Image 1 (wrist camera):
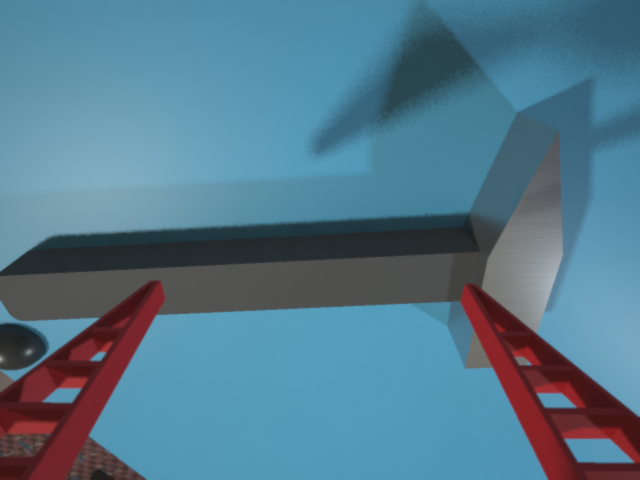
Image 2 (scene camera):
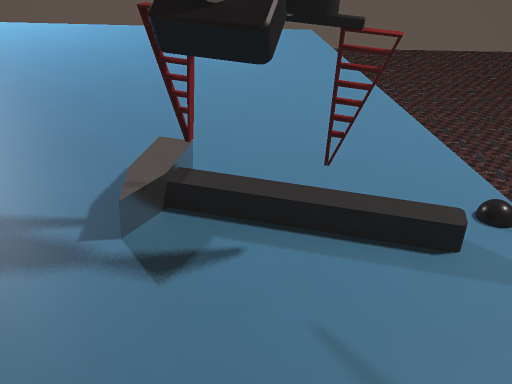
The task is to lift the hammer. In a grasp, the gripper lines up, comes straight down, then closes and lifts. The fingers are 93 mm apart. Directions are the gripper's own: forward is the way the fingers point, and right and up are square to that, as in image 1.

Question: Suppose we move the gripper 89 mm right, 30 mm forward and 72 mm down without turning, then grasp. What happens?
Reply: The fingers miss it, and close on air.
